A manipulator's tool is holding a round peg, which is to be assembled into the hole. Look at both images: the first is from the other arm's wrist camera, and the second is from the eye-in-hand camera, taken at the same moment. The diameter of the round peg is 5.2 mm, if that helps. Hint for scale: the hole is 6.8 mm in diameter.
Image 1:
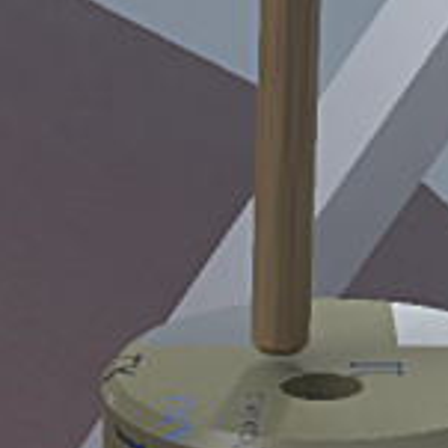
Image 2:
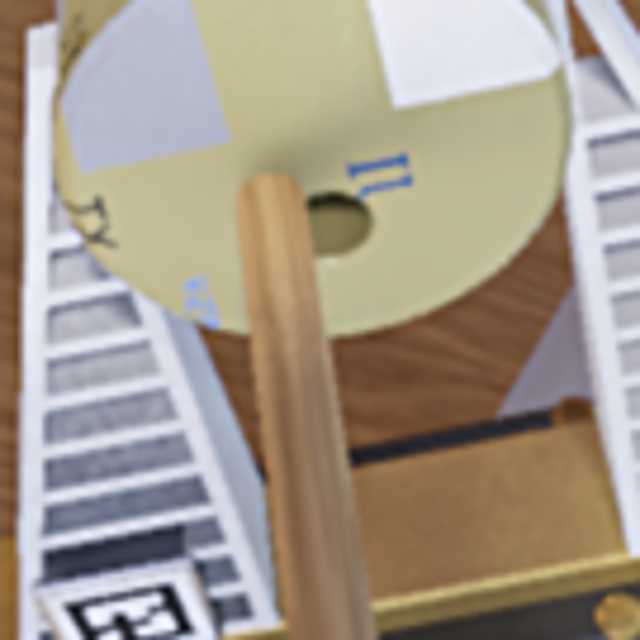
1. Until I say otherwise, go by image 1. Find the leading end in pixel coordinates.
(279,350)
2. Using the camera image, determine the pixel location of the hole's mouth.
(321,385)
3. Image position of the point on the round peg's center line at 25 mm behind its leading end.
(288,62)
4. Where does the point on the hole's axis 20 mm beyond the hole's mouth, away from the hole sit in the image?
(321,146)
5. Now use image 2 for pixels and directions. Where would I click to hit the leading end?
(268,192)
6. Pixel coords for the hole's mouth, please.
(329,226)
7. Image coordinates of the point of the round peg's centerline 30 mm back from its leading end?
(313,509)
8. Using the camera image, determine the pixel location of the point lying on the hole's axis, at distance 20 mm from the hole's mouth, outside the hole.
(356,430)
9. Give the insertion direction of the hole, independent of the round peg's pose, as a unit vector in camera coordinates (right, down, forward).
[-0.08, -0.58, 0.81]
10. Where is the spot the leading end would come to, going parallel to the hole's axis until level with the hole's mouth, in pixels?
(267,182)
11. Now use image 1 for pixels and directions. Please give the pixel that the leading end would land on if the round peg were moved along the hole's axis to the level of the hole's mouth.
(279,362)
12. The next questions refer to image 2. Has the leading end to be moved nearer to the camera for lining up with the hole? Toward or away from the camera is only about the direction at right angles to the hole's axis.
No
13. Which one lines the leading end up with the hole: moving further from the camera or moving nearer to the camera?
Further
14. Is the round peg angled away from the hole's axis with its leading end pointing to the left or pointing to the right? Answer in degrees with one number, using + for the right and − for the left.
-1.8
